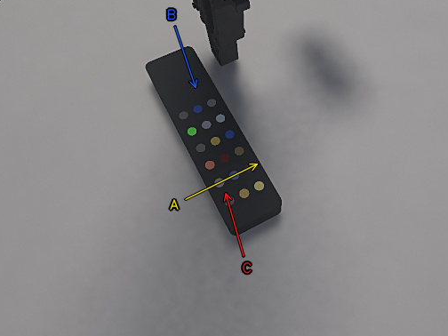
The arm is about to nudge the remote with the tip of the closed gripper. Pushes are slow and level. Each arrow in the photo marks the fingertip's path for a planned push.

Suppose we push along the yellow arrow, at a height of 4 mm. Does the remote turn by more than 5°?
Yes
